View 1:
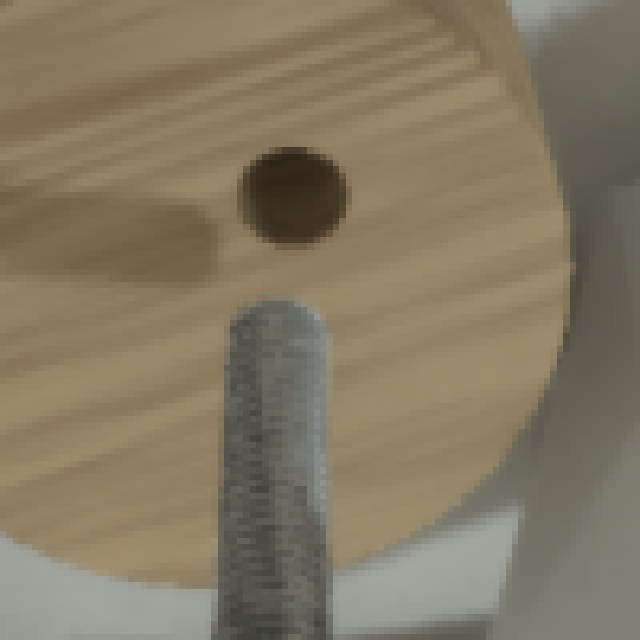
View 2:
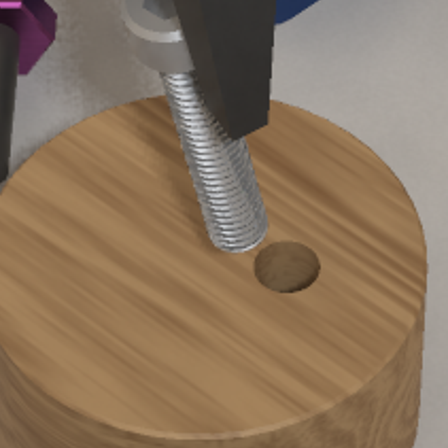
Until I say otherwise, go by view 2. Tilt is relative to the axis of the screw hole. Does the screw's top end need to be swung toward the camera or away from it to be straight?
The top end needs to be swung away from the camera.
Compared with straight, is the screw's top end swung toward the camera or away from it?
The top end is swung toward the camera.
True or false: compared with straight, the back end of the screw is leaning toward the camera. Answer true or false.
true
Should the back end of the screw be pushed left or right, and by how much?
Right, 9°
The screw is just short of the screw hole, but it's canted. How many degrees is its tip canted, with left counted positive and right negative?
-9°
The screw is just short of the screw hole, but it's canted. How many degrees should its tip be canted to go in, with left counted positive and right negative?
+9°
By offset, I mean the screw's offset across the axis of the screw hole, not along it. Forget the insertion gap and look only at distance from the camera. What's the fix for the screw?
Move it away from the camera.
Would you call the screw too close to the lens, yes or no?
Yes
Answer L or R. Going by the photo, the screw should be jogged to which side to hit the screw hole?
R
